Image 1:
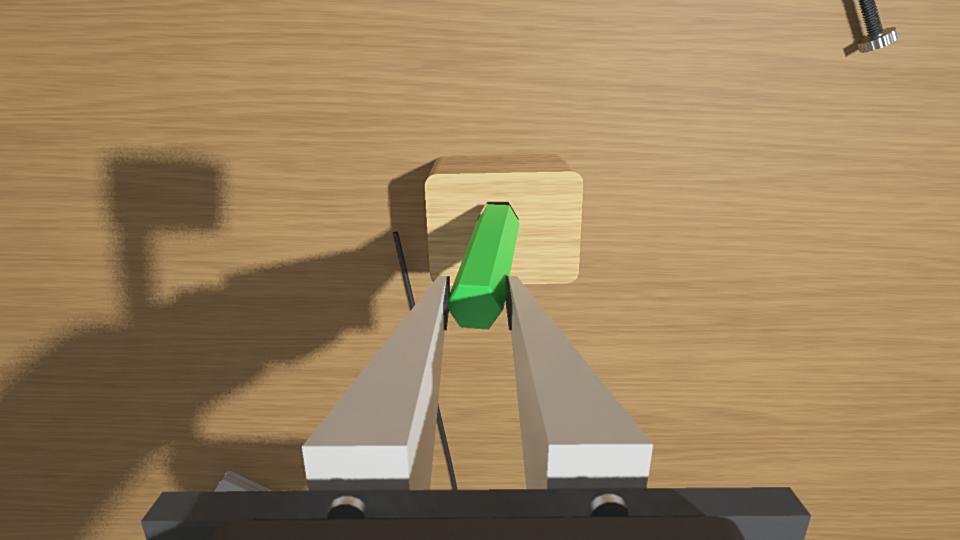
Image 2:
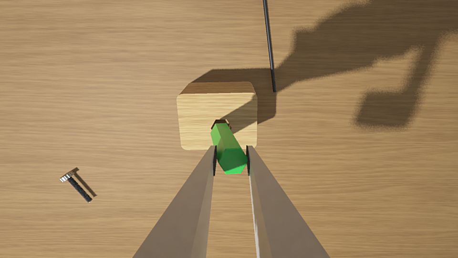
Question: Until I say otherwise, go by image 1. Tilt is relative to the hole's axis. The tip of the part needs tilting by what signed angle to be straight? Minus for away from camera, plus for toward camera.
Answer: -6°
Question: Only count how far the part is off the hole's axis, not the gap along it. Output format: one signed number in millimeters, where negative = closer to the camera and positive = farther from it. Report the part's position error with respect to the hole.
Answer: -0.9
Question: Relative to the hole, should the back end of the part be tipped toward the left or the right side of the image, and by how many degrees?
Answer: Toward the right side, 9 degrees
